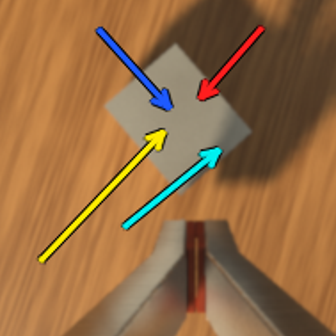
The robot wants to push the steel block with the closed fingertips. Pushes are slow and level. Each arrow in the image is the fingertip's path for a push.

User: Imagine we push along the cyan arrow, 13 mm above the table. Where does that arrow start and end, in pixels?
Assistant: From [125, 226] to [217, 150]

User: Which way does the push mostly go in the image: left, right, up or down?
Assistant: right

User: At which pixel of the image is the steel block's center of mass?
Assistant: [178, 116]

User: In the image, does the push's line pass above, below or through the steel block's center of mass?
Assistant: Below it

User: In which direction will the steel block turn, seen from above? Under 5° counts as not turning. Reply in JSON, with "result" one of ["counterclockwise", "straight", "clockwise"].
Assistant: {"result": "counterclockwise"}
